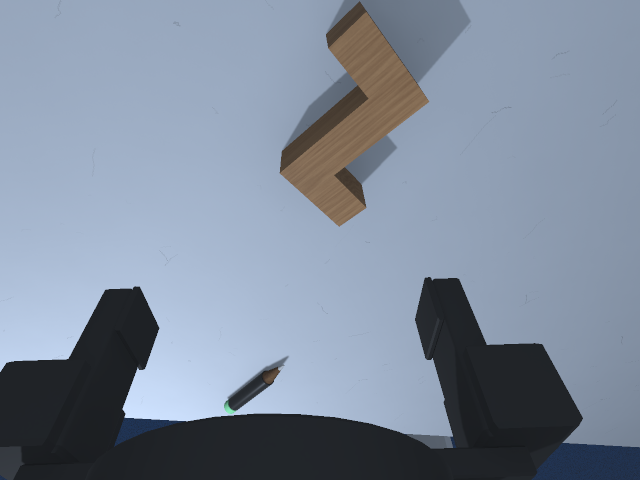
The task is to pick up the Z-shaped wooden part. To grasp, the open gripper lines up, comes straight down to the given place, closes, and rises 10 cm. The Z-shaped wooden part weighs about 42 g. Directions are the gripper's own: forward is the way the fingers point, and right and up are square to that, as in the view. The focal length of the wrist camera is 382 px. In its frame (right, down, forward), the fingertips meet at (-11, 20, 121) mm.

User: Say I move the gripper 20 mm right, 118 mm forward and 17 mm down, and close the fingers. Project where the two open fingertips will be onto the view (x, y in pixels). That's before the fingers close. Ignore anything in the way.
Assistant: (257, 165) and (403, 161)

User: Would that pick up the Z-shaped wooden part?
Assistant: Yes.

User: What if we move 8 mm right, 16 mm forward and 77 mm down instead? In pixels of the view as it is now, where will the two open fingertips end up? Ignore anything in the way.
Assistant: (227, 384) and (403, 378)

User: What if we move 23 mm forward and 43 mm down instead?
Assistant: (196, 329) and (392, 323)

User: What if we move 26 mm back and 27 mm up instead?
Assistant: (76, 323) and (464, 311)

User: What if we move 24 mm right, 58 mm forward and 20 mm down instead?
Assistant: (253, 235) and (435, 230)
